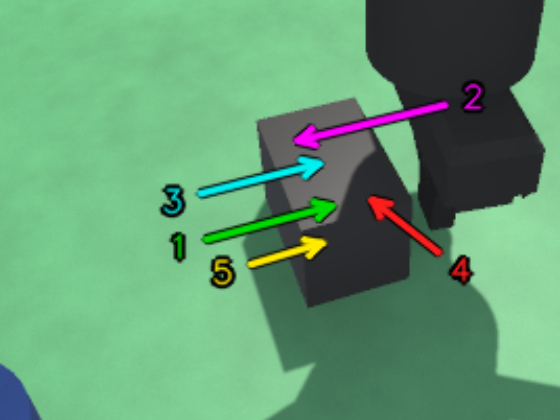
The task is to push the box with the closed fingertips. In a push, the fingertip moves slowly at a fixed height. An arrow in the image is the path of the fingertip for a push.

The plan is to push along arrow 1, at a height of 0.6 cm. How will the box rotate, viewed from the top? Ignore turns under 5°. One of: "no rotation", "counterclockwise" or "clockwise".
clockwise
